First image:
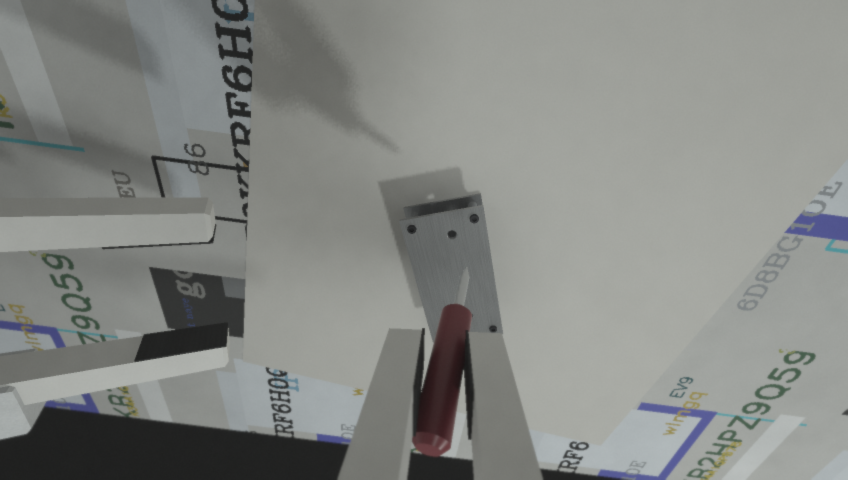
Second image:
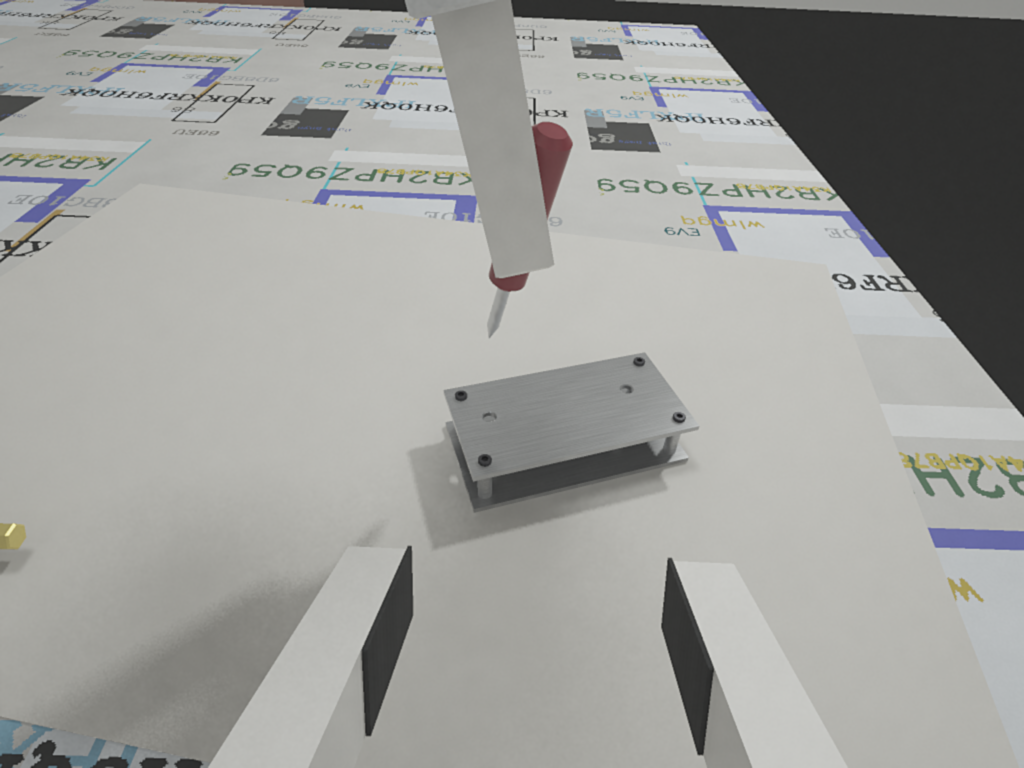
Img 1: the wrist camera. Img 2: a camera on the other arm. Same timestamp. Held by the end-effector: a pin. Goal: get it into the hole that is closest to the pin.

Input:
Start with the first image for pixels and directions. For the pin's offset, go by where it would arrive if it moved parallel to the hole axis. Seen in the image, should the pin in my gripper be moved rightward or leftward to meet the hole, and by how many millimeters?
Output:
Leftward, 6.4 mm
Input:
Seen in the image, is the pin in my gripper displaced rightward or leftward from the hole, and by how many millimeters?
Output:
Rightward, 6.4 mm
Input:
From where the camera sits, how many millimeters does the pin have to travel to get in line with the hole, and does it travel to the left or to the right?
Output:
6.4 mm, to the left
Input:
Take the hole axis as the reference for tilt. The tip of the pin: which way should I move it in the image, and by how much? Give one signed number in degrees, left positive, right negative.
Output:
10°
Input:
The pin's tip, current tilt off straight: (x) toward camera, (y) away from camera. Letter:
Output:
x
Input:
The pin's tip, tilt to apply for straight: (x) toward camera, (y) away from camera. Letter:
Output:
y
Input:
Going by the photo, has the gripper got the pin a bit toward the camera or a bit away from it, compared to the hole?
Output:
A bit away from the camera, 0.7 mm.
